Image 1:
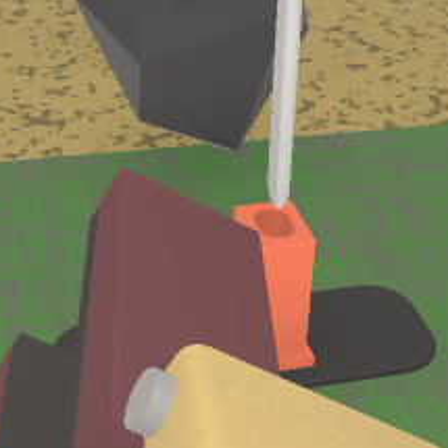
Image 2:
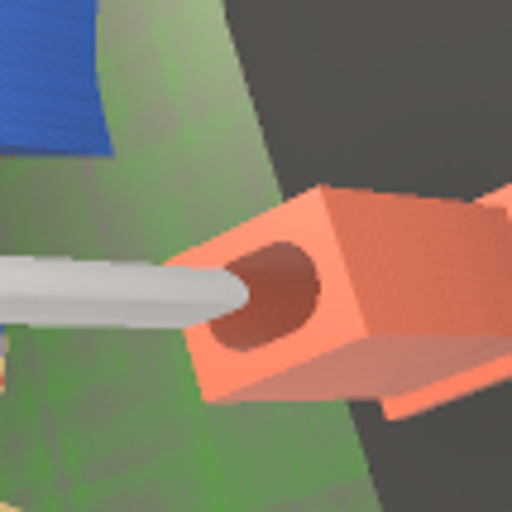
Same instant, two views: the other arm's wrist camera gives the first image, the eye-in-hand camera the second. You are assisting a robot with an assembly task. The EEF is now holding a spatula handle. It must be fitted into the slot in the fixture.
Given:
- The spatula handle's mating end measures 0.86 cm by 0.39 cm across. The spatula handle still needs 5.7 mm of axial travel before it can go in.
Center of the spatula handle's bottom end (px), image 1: [277, 203]
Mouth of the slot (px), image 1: [274, 223]
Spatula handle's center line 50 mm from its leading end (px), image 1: [289, 9]
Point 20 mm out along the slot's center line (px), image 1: [279, 152]
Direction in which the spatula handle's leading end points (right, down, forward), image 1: [-0.02, 0.80, 0.60]
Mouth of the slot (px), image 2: [260, 297]
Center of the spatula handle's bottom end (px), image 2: [227, 300]
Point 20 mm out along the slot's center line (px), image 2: [132, 292]
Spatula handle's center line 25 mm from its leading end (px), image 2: [55, 292]
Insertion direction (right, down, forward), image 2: [0.74, 0.03, 0.67]
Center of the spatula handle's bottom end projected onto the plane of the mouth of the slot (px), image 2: [262, 301]
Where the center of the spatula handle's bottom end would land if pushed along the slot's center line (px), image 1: [276, 222]
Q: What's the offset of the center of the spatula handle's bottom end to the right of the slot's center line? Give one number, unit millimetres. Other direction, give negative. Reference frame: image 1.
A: 0.4
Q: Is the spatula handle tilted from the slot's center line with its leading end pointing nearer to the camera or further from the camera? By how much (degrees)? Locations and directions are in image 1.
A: 0°
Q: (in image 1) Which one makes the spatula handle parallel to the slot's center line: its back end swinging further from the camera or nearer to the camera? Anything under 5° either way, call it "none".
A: none
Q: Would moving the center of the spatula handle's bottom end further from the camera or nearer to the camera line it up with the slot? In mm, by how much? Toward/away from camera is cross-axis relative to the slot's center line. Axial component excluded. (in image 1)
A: Nearer, 0.2 mm
